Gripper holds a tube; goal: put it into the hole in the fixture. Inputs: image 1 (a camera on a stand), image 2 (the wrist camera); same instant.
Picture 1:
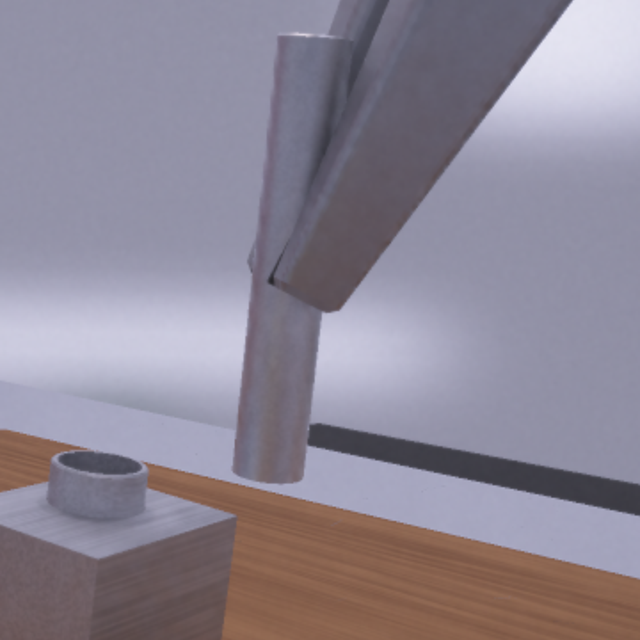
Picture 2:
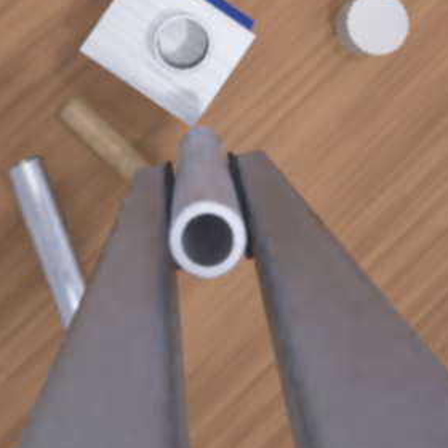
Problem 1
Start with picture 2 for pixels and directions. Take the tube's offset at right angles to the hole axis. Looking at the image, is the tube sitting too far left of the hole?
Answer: No

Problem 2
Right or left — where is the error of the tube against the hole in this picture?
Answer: Right

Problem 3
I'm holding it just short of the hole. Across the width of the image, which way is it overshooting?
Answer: To the right.

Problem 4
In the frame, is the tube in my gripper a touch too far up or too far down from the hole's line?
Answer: down

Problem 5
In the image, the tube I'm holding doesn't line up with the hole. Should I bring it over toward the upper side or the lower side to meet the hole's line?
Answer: upper

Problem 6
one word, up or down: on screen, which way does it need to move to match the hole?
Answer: up
